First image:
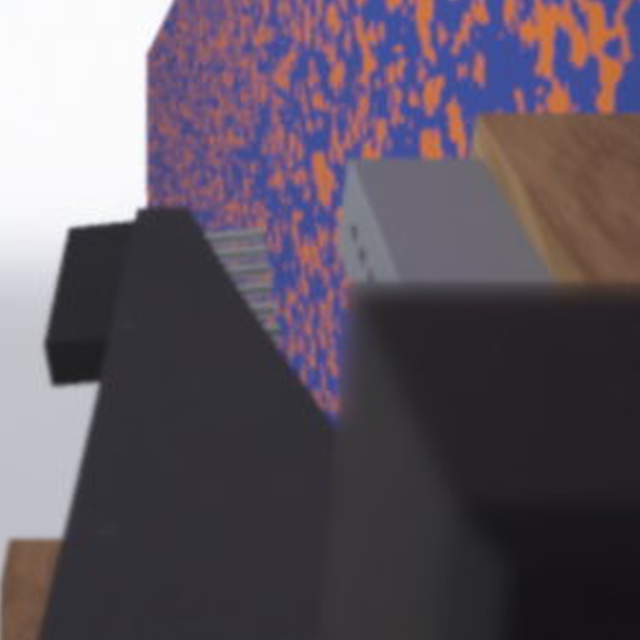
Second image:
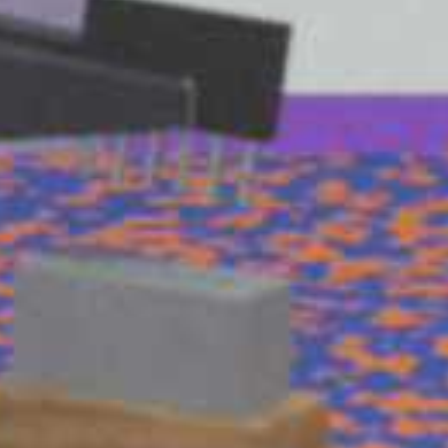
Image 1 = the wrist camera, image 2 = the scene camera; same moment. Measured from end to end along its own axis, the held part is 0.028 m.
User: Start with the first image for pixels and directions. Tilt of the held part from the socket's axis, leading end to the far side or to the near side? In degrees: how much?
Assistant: 9° to the near side
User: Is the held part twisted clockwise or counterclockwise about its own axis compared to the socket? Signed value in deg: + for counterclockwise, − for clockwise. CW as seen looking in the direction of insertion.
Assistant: 10
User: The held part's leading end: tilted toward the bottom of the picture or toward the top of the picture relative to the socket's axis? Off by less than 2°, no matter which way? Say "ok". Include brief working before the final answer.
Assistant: Leading end at (271, 278)
20 mm back along its center line: (121, 293)
If it were straight, that would be at (120, 278)
The difference has a component of 15.0 px toward the bottom of the picture
At about 7.72 px/mm, that's 15.0 / 7.72 = 1.9 mm
Its rear end leans asin(1.9 / 20) = 5° that way, so its leading end points toward the top of the picture
Final answer: Up
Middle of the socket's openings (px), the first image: (375, 294)
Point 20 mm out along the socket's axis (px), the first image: (221, 294)
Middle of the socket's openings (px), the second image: (153, 270)
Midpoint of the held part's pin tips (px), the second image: (163, 189)
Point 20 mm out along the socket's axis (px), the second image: (154, 144)
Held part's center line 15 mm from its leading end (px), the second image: (177, 93)
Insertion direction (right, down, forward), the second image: [-0.04, 0.97, 0.26]
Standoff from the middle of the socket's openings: 13.3 mm
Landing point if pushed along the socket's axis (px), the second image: (162, 273)
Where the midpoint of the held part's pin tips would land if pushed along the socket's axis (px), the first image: (372, 278)
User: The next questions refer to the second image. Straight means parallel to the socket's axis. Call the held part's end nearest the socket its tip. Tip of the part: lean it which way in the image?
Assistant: Right
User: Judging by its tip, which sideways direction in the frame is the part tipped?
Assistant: Left
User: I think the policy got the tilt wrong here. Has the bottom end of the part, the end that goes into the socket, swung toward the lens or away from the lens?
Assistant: toward
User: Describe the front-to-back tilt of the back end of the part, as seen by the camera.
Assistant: Leaning away from the camera
